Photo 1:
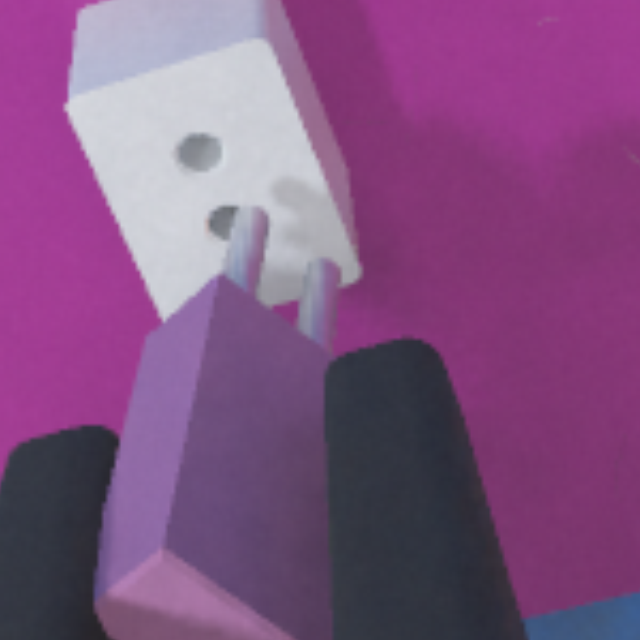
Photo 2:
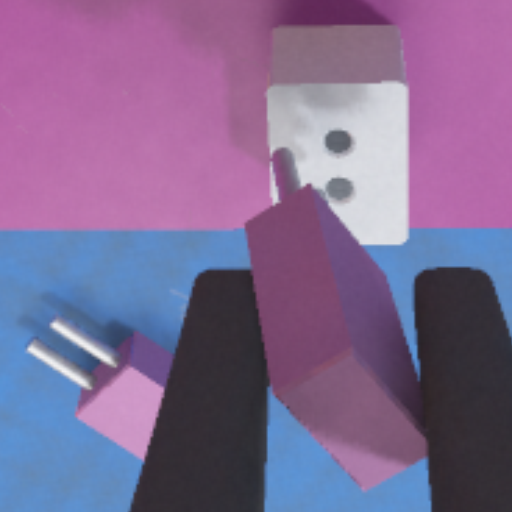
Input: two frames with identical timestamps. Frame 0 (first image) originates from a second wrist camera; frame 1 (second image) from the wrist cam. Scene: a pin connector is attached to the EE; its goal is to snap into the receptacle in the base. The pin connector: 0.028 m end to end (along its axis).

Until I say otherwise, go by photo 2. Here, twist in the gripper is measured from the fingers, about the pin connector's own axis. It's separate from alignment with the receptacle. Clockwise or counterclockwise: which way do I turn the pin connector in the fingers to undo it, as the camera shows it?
clockwise
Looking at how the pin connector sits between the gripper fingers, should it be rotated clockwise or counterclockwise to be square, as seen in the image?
Clockwise
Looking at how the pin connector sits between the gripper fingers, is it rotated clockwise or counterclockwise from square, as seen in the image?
Counterclockwise
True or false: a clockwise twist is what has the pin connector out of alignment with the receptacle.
False
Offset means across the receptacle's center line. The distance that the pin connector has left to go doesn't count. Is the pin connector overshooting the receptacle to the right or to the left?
left
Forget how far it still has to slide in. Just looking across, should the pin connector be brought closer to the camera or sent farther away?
farther away
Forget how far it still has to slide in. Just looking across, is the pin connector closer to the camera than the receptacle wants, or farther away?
closer
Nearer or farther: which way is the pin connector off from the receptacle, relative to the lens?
Nearer
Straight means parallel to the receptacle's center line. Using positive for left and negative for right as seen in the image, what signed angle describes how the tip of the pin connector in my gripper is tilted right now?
9°
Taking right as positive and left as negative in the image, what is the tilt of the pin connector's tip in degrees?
-9°
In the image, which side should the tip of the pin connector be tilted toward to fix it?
Right
